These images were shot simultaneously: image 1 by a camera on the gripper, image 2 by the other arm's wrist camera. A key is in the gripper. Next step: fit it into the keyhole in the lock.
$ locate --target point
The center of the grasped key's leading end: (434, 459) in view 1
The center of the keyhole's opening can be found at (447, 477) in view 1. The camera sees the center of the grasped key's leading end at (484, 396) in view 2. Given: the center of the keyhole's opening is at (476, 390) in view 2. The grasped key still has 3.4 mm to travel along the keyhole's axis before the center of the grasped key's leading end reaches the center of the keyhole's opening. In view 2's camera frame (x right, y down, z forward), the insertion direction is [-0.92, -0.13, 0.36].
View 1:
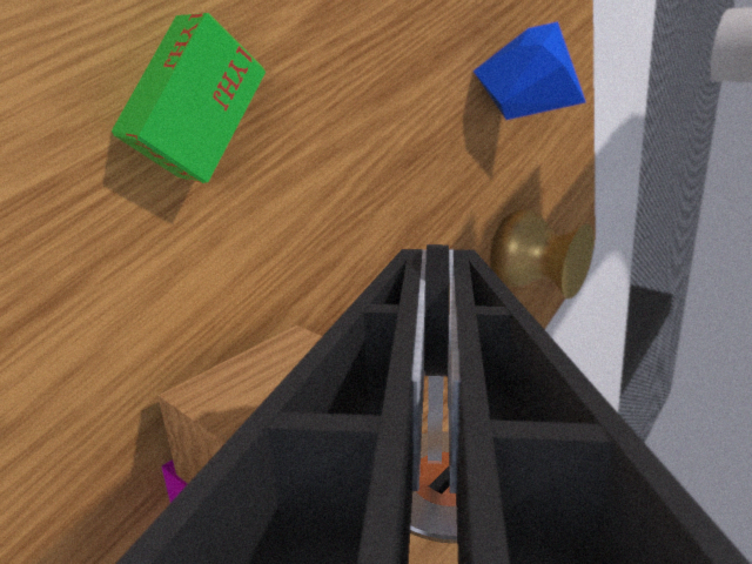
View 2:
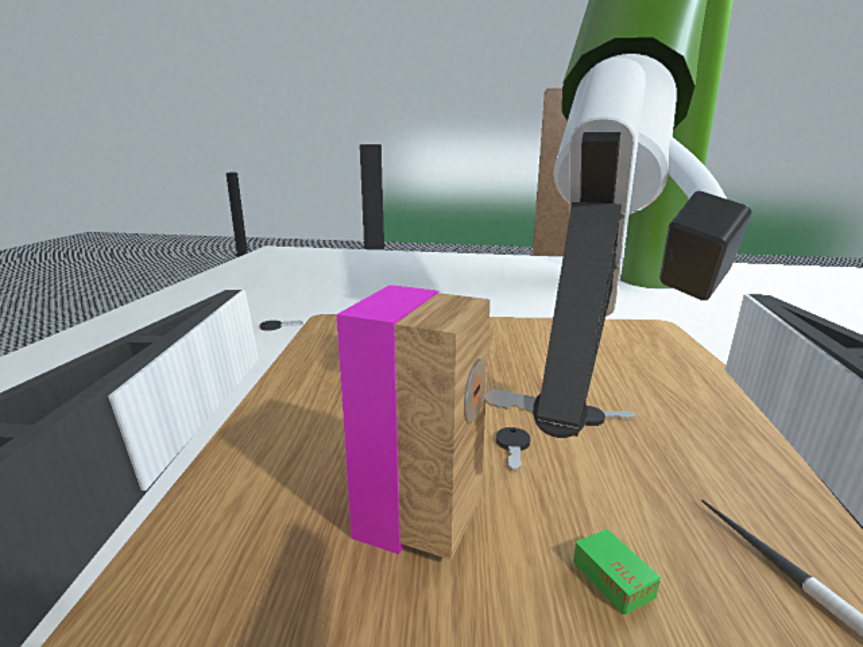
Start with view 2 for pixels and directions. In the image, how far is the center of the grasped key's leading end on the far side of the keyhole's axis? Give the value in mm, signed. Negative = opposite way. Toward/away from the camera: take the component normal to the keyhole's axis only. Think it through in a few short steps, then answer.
View 2: tip at (484, 396), keyhole at (476, 390)
View 1: tip at (434, 459), keyhole at (447, 477)
Let g be the gap along the axis, d the offset away from view 2's camera, and s the offset downward in view 2
s ≈ 1.8 mm
In view 2 it looks 3.7 mm out along the axis: 0.97 g + 0.25 d = 3.7
In view 1 it looks -2.4 mm across the axis (right is positive): -0.88 d - 0.47 s = -2.4
Solving: g = 3.4 mm, d = 1.8 mm
Answer: 1.8
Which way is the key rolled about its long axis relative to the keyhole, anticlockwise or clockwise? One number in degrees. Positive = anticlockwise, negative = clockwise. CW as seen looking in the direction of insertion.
35
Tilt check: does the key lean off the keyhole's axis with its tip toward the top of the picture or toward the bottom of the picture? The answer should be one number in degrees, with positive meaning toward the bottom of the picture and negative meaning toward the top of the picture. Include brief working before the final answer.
Tip at (484, 396)
30 mm back along its center line: (559, 411)
If it were straight, that would be at (559, 411)
The difference has a component of 0.0 px toward the top of the picture
At about 2.59 px/mm, that's 0.0 / 2.59 = 0.0 mm
Its back end leans asin(0.0 / 30) = 0° that way
Answer: 0
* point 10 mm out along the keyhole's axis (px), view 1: (448, 433)
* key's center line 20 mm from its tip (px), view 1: (436, 365)
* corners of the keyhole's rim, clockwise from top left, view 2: (479, 383), (479, 389), (473, 398), (473, 391)
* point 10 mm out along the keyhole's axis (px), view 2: (500, 395)
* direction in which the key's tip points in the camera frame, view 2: [-0.92, -0.13, 0.36]
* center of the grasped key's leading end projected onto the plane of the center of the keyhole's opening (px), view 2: (477, 395)
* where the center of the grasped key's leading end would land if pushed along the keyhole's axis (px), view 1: (434, 473)
